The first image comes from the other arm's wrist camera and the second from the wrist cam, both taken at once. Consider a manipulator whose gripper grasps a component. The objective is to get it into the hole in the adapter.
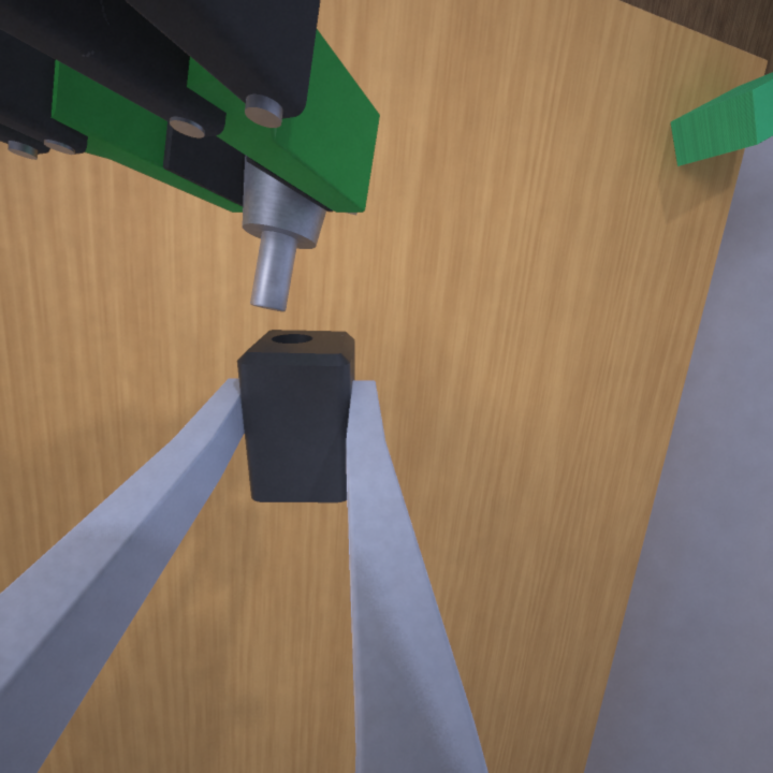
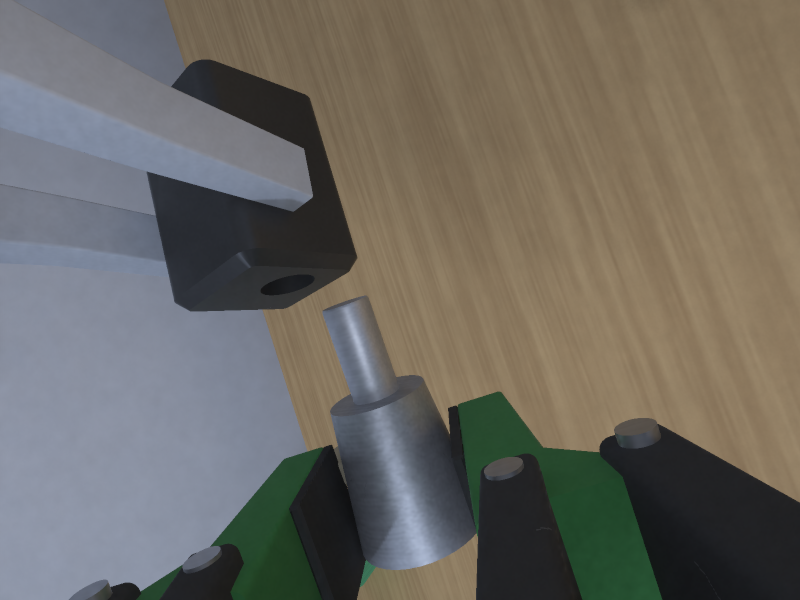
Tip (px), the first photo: (267, 308)
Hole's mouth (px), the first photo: (292, 338)
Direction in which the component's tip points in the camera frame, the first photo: [-0.19, 0.98, 0.07]
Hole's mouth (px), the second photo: (287, 285)
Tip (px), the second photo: (344, 303)
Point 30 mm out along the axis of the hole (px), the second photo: (330, 446)
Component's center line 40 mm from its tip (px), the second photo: (414, 501)
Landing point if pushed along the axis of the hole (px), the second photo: (335, 271)
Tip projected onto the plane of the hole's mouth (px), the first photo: (269, 332)
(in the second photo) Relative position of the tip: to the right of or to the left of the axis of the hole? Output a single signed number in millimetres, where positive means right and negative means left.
9.1
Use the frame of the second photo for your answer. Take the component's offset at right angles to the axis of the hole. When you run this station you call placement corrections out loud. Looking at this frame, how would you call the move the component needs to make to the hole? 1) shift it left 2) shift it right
1
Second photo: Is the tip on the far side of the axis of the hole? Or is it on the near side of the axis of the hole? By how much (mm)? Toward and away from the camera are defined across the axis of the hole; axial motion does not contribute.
Near side, 0.8 mm
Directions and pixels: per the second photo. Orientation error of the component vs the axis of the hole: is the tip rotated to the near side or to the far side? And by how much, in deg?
Near side, 18°
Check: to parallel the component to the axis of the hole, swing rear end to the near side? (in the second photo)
Yes
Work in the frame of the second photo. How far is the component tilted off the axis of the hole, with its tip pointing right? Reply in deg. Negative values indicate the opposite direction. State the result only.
-4
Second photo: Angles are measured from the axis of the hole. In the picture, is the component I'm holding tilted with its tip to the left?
Yes
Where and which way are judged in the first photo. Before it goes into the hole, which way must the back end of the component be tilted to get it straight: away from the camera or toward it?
The back end must be tilted 13° toward the camera.
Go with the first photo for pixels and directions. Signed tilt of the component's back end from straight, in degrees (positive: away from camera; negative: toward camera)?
+13°
